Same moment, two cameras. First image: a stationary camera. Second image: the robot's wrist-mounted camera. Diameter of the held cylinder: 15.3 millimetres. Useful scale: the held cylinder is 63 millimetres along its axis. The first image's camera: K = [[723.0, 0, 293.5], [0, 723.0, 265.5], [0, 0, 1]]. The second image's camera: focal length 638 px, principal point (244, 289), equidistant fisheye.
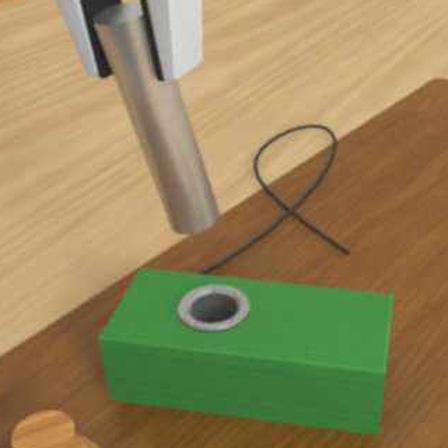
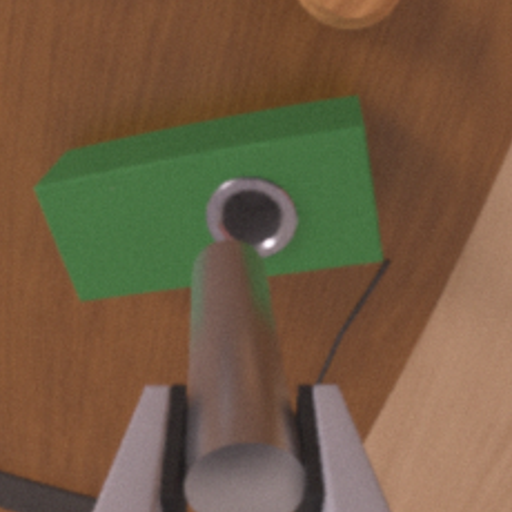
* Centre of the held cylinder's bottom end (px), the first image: (195, 218)
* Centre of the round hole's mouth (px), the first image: (213, 305)
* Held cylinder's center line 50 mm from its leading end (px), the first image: (140, 62)
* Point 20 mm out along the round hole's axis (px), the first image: (209, 257)
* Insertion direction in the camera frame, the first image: [0.00, 0.82, 0.58]
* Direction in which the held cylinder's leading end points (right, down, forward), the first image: [0.20, 0.76, 0.62]
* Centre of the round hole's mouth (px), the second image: (251, 220)
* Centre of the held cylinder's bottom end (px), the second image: (229, 273)
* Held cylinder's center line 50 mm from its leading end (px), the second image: (240, 423)
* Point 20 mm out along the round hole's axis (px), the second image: (243, 258)
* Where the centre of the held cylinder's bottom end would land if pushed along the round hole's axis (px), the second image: (247, 192)
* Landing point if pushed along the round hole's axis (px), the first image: (204, 320)
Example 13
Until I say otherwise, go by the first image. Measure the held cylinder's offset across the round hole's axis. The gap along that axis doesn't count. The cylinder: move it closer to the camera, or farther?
Farther
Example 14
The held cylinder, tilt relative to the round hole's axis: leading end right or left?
Right
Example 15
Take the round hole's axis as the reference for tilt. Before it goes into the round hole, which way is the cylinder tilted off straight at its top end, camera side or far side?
Camera side
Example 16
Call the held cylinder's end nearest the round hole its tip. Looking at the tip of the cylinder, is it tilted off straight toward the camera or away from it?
Away
